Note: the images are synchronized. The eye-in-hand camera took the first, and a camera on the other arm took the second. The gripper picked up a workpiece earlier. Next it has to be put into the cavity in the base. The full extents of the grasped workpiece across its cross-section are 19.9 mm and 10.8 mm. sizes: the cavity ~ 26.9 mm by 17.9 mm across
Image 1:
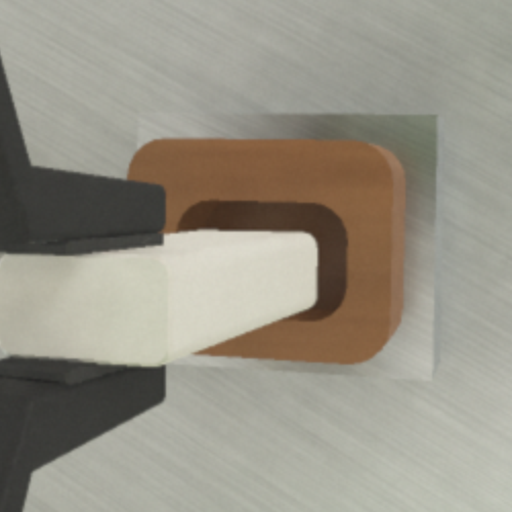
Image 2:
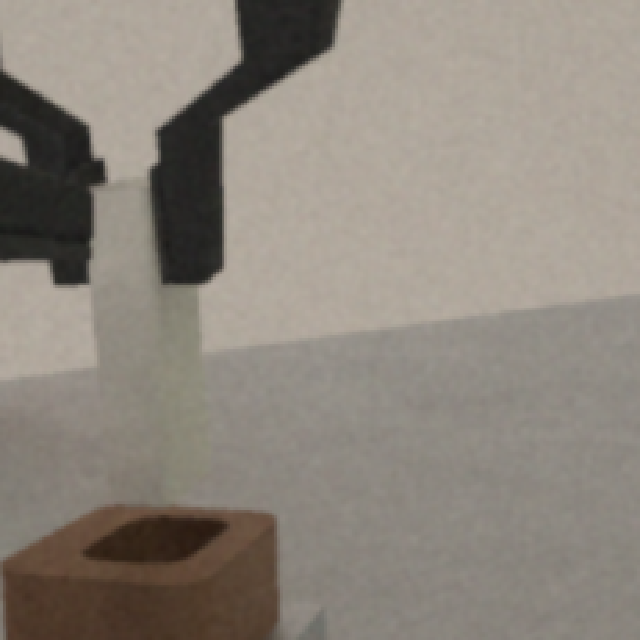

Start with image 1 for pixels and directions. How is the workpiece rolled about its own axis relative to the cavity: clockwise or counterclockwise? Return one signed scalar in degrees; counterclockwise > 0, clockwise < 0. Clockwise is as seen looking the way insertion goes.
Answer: 1
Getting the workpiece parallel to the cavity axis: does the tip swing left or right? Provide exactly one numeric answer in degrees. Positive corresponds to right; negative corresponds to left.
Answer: -6
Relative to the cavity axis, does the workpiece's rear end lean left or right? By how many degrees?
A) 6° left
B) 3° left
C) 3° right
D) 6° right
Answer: A
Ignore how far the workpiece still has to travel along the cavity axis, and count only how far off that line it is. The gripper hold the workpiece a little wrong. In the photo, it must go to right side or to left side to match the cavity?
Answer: Left side
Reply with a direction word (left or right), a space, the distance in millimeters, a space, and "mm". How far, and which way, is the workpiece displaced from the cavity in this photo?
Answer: right 0.9 mm
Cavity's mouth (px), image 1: (259, 260)
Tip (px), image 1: (251, 269)
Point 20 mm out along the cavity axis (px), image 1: (222, 271)
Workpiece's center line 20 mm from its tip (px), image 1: (194, 281)
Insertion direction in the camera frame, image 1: [0.23, 0.01, 0.97]
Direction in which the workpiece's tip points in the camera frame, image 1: [0.33, 0.01, 0.94]
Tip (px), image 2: (162, 486)
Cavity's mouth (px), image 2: (158, 538)
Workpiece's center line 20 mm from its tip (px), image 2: (152, 362)
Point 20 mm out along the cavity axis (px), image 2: (153, 413)
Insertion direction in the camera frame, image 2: [0.03, 0.99, 0.10]
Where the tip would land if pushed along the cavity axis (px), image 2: (164, 537)
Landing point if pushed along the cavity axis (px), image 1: (265, 264)
